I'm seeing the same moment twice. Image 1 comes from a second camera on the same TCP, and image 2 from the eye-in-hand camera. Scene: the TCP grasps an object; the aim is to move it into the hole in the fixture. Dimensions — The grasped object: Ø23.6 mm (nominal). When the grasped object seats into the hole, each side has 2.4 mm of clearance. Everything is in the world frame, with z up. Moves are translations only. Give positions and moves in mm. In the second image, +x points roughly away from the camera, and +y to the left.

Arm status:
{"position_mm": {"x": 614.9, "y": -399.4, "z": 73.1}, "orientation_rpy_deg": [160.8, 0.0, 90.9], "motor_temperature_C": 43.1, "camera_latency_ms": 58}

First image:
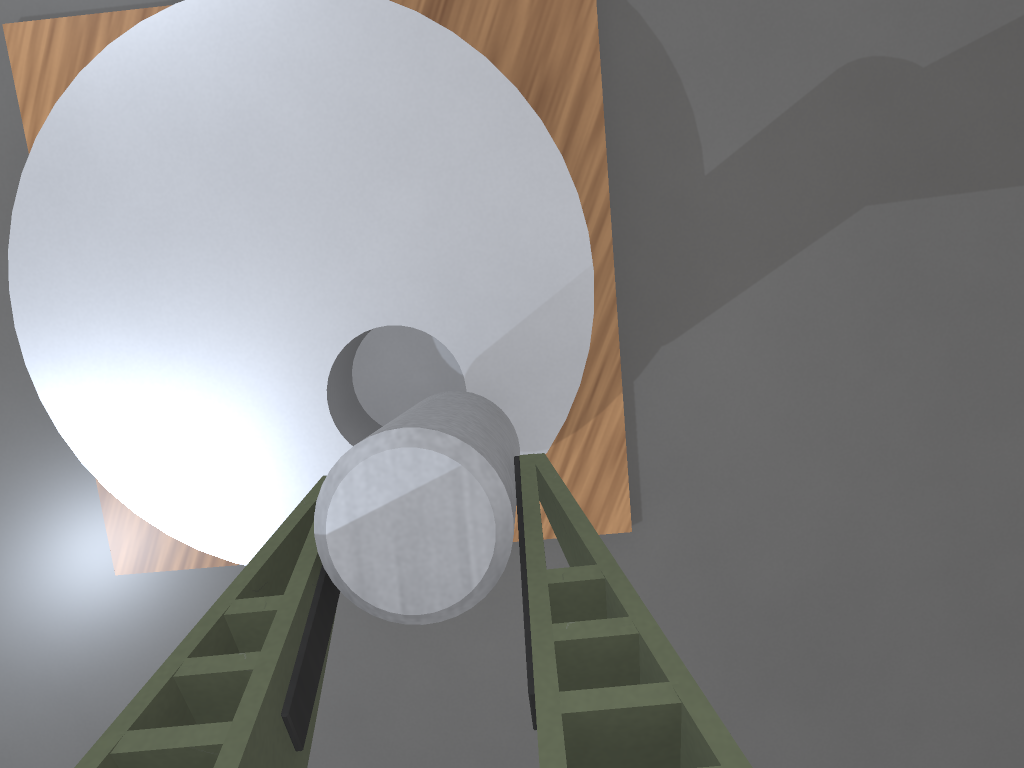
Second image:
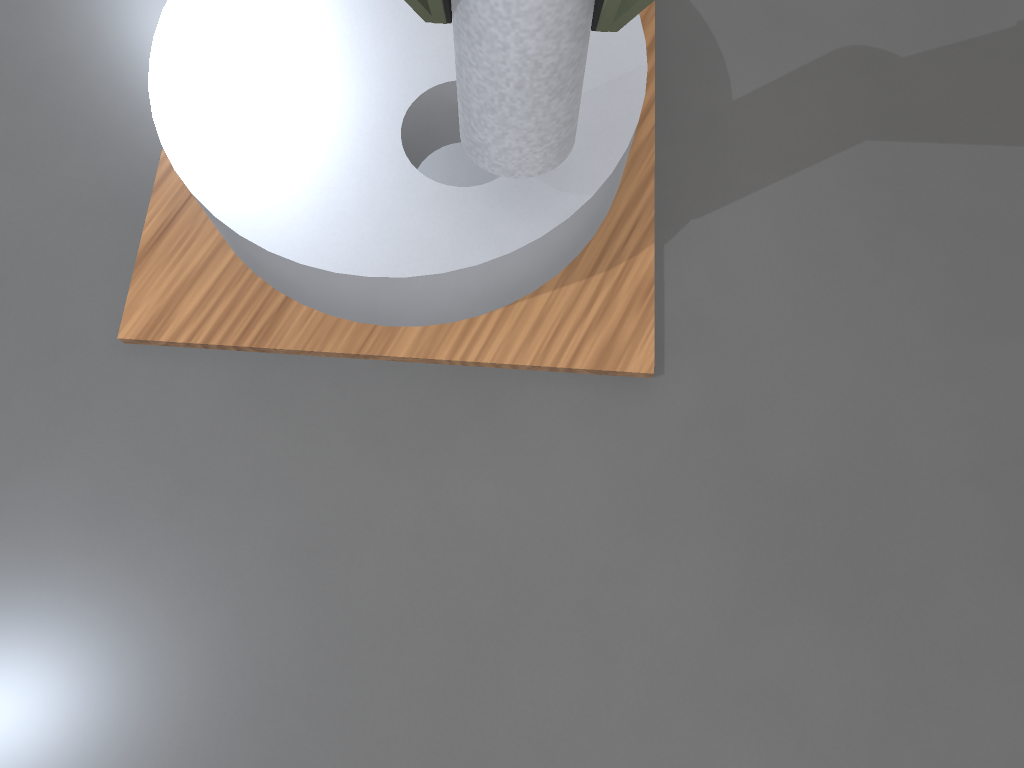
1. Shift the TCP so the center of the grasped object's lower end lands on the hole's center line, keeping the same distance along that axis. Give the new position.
{"x": 624.6, "y": -387.0, "z": 73.1}
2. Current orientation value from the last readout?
[160.8, 0.0, 90.9]
